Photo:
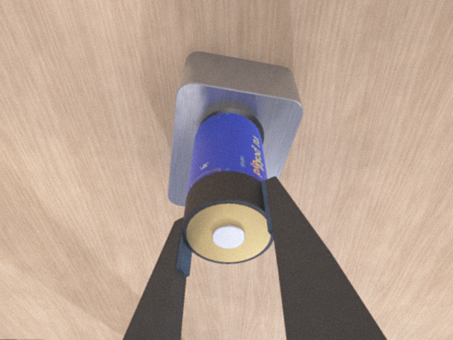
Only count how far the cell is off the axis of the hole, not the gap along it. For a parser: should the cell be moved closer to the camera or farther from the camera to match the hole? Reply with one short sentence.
It should be moved farther from the camera.

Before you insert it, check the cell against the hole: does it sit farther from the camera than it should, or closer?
Closer

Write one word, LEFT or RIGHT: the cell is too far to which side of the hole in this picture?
LEFT

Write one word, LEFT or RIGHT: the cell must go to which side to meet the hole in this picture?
RIGHT

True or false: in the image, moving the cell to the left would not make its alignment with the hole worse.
False

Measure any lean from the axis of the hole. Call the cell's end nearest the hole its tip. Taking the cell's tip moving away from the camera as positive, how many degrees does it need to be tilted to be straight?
-4.3°
